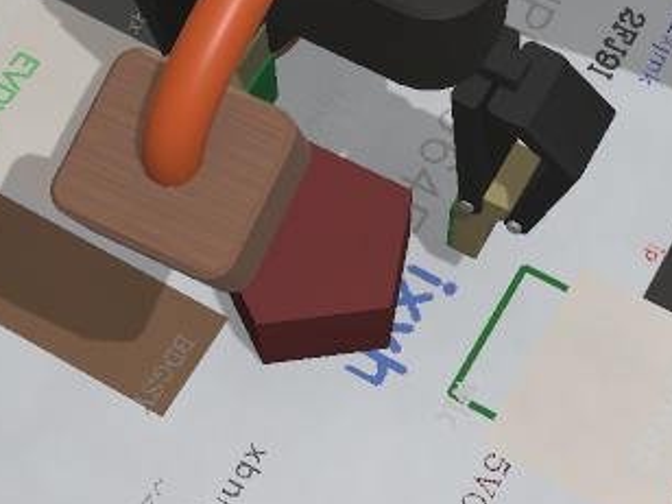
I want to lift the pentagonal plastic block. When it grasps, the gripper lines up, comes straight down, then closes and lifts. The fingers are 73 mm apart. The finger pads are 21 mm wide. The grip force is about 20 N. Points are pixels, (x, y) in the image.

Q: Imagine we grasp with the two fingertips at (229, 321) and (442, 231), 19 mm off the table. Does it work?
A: Yes
